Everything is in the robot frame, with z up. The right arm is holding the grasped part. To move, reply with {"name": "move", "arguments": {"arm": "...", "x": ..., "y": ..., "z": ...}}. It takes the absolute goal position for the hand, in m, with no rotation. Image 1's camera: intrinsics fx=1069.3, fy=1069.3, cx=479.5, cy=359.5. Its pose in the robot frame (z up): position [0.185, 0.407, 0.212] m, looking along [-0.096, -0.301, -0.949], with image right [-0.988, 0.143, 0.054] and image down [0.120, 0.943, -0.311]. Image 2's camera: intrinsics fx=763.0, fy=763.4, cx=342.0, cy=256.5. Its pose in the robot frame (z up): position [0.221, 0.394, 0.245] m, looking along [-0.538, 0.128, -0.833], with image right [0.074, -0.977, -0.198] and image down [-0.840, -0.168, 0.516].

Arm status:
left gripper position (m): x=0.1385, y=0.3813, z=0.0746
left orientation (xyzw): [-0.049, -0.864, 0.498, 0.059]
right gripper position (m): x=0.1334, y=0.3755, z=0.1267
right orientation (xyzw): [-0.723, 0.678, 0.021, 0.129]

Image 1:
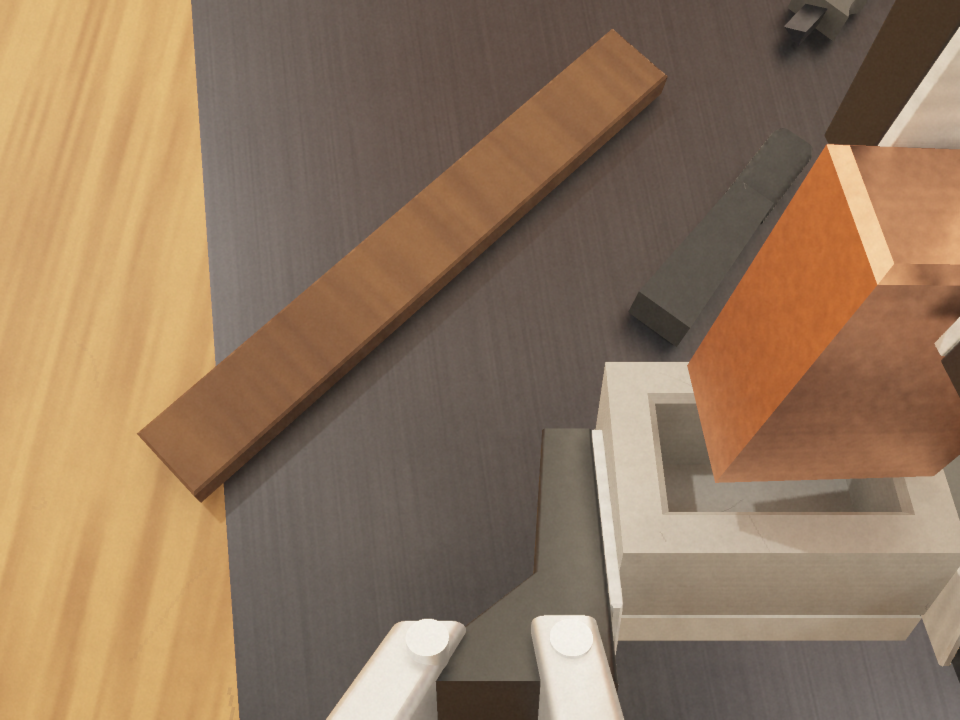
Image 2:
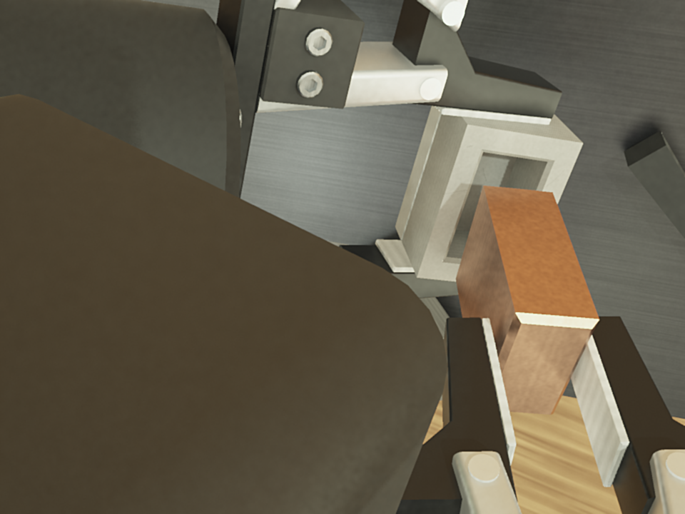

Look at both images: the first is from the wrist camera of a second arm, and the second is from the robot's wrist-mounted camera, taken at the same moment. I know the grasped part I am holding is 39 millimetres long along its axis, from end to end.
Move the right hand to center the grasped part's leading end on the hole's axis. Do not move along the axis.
{"name": "move", "arguments": {"arm": "right", "x": 0.1352, "y": 0.3747, "z": 0.1264}}
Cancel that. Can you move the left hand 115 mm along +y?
{"name": "move", "arguments": {"arm": "left", "x": 0.1385, "y": 0.4963, "z": 0.0746}}
